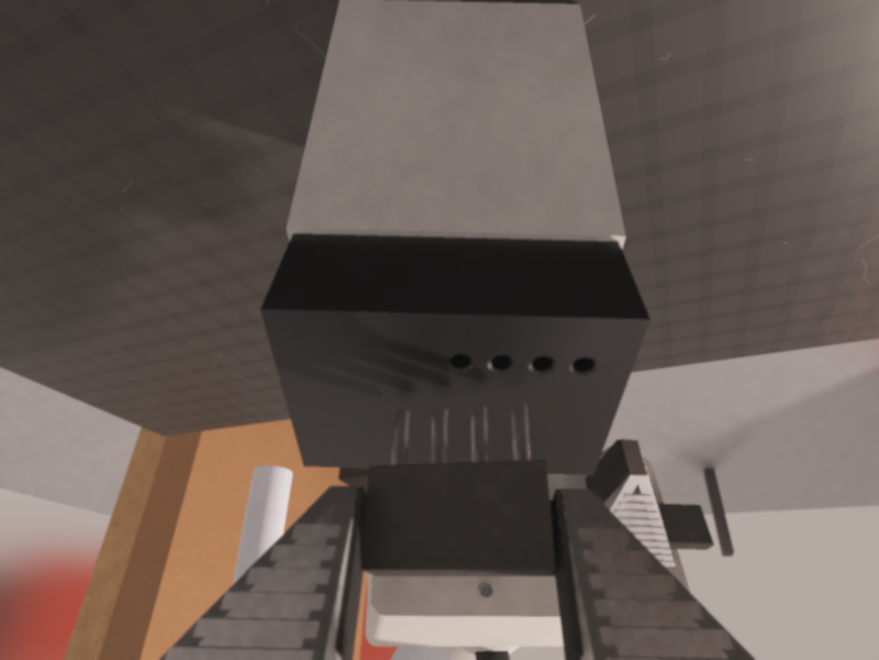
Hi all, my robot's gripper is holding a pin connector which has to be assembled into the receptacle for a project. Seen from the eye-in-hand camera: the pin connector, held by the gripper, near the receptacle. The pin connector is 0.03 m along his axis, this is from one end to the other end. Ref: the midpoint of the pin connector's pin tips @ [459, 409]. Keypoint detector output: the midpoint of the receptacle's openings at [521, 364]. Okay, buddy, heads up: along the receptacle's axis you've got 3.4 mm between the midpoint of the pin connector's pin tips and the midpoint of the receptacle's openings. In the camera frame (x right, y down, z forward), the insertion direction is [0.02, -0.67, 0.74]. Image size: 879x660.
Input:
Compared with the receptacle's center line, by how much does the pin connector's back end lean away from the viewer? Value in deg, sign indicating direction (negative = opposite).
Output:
+17

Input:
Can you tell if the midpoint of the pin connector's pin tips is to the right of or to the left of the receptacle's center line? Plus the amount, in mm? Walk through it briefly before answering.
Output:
Leading end at [459, 409], receptacle at [521, 364]
Gap along the axis ≈ 3.4 mm
Pushed straight in, it lands at [459, 396]
Its miss has a component of 64.5 px to the left
Scale that way ≈ 4.98 px/mm
Offset = 64.5 / 4.98 = 13.0 mm
Answer: 13.0 mm left

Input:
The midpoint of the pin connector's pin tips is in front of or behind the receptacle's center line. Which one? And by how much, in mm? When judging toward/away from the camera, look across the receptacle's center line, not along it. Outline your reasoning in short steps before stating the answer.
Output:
Leading end at [459, 409], receptacle at [521, 364]
Gap along the axis ≈ 3.4 mm
Pushed straight in, it lands at [459, 396]
Its miss has a component of 28.6 px away from the viewer
Scale that way ≈ 3.37 px/mm
Offset = 28.6 / 3.37 = 8.5 mm
Answer: 8.5 mm behind

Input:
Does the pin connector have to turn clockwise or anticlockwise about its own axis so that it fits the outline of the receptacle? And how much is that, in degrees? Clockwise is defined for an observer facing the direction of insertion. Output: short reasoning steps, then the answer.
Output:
Across its leading end, its midline runs from [395, 412] to [525, 405]
Matched to the receptacle, that would run from [393, 408] to [525, 410]
So it's rolled about 11° anticlockwise
Answer: 11° clockwise

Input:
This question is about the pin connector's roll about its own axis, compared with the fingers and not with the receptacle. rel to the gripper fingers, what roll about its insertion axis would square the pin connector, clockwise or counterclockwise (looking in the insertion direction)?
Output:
clockwise

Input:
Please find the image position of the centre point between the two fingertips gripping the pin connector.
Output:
[458, 501]

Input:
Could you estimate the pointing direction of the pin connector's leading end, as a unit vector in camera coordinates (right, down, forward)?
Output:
[0.02, -0.86, 0.52]

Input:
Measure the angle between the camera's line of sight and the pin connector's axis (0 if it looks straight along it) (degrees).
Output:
67

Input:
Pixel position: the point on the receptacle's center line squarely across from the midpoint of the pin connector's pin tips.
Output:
[523, 377]

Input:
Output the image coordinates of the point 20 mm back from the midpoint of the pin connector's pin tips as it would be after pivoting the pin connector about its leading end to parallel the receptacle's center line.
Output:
[459, 498]

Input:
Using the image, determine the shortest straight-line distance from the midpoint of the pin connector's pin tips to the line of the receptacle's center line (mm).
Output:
15.5
